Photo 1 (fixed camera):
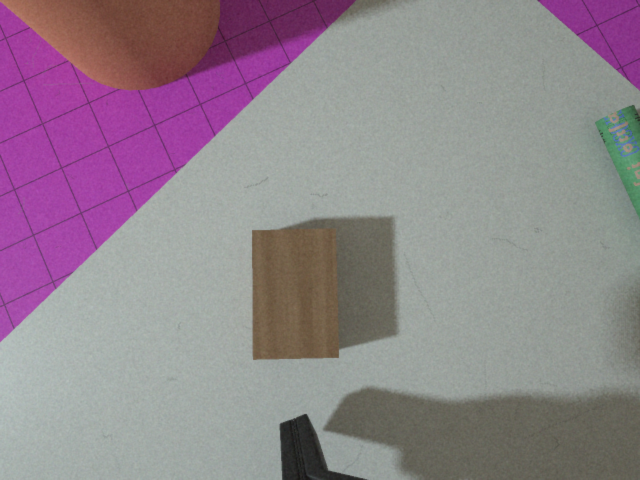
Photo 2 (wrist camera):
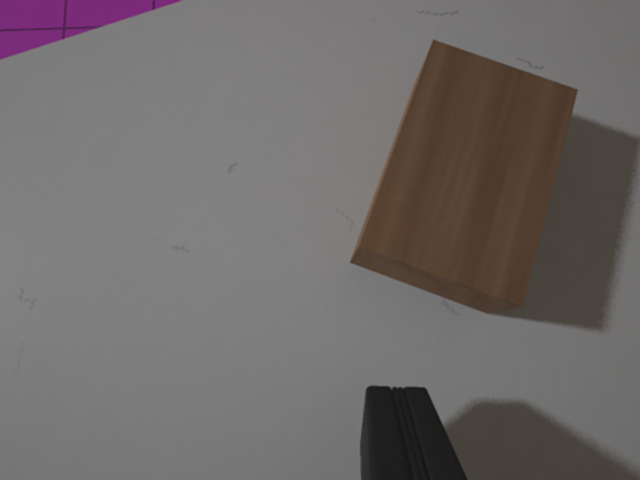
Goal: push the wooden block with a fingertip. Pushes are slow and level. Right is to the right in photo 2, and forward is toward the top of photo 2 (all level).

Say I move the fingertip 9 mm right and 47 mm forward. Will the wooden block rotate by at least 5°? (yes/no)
yes

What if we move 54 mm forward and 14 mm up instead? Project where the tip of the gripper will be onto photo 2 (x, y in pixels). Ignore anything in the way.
(395, 148)
